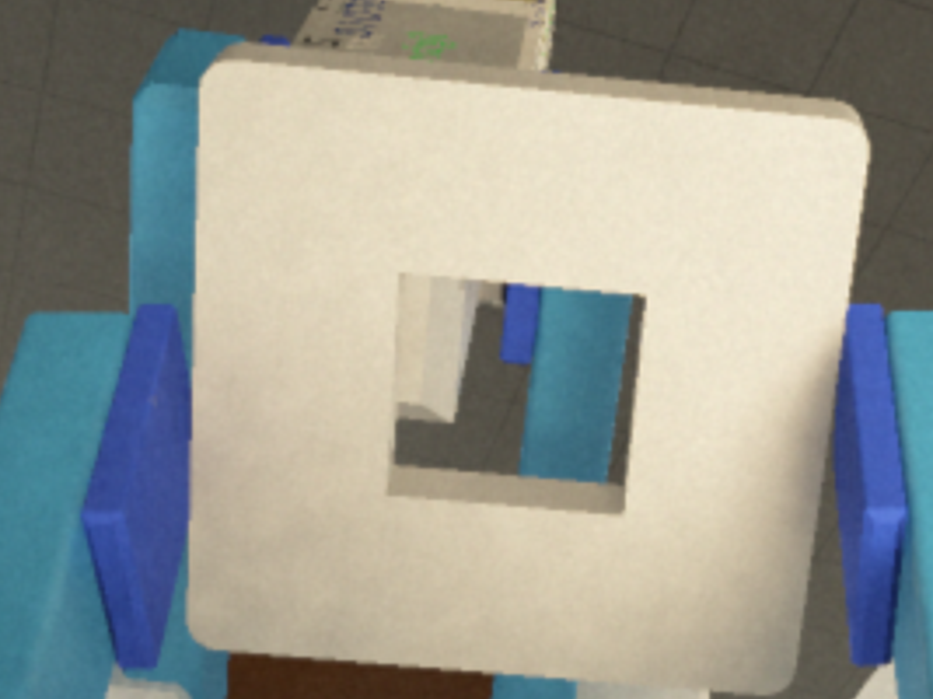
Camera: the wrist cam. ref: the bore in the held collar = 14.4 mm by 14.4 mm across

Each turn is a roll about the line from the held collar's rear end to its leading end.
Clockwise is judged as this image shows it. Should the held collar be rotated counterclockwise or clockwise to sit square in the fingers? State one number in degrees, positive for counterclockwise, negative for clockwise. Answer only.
5.8

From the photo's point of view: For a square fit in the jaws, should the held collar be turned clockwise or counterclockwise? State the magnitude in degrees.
Counterclockwise, 5.8°

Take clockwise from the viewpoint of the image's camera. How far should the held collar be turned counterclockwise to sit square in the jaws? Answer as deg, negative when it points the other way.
5.8

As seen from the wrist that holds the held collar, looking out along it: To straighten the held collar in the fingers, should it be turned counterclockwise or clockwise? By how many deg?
Counterclockwise, 5.8°
